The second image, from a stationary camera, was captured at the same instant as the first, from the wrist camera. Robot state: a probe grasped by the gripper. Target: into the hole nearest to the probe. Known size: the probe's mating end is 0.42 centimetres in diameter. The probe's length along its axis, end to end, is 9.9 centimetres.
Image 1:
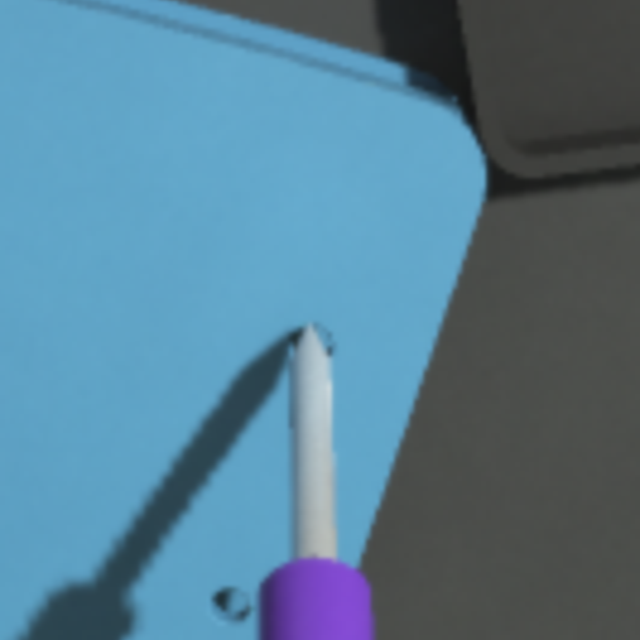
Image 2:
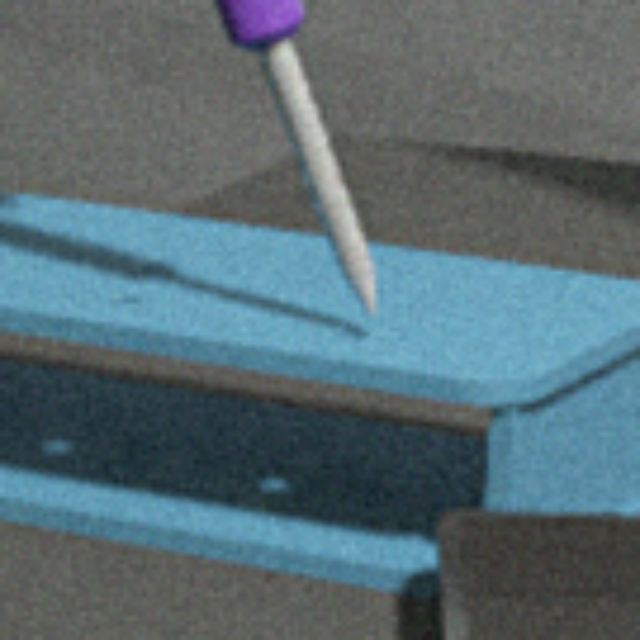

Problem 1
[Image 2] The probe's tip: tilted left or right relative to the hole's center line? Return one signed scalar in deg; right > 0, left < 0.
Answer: 22
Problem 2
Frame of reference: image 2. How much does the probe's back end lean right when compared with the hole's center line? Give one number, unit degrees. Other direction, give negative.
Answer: -22
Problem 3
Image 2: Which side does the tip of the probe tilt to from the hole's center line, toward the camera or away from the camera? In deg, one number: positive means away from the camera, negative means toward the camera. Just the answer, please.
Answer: -2
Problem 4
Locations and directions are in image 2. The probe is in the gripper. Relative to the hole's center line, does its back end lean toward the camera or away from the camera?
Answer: Away
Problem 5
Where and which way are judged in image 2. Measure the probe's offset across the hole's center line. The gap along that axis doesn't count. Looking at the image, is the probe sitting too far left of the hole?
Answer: No
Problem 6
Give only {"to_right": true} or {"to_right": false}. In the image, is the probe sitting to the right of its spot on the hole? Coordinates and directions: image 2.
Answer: {"to_right": true}
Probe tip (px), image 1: [308, 326]
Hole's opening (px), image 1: [310, 346]
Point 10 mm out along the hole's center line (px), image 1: [307, 374]
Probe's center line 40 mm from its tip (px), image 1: [314, 604]
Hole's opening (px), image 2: [349, 333]
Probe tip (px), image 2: [373, 315]
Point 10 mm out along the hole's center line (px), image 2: [351, 257]
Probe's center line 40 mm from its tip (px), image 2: [264, 21]
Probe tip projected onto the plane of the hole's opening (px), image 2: [373, 335]
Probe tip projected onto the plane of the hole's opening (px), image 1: [309, 319]
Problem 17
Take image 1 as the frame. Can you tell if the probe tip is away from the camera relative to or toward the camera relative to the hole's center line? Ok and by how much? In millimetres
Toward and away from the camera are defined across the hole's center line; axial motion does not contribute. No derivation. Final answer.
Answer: Toward, 3.1 mm
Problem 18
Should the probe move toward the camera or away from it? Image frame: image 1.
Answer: away
